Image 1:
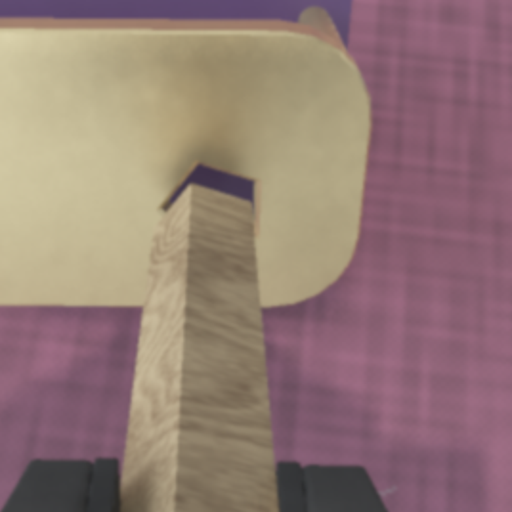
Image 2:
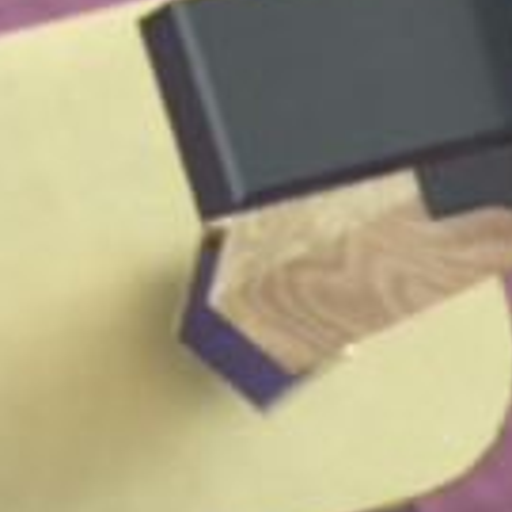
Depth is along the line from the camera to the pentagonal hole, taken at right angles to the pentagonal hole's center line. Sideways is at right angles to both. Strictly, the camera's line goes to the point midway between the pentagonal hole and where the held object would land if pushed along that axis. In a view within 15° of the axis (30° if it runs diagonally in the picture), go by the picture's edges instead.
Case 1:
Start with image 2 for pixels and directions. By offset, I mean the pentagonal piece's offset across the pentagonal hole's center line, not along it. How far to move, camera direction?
1 mm away from the camera.

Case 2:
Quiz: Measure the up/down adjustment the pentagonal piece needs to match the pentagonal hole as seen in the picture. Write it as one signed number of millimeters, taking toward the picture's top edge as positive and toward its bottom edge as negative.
-1 mm

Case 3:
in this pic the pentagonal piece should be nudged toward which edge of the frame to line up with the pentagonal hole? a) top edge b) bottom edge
b

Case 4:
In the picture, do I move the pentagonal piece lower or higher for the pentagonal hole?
Move it lower in the picture.
